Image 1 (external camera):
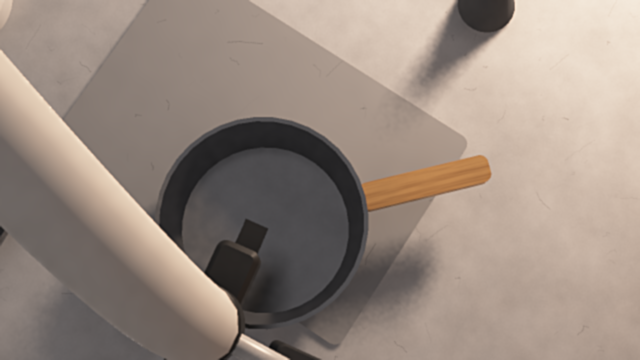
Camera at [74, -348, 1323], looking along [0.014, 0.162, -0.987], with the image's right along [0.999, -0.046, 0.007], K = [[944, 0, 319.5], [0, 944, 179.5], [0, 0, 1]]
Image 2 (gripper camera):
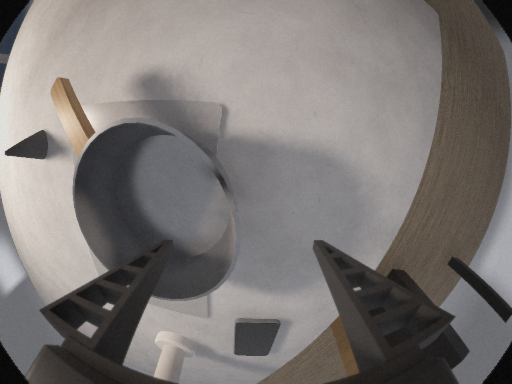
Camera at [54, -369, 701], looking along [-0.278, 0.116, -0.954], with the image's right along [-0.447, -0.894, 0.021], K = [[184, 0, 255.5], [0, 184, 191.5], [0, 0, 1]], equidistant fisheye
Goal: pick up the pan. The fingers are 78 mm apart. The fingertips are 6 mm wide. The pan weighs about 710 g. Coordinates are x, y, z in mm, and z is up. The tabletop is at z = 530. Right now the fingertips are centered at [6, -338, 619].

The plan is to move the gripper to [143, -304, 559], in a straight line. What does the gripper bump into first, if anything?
The pan
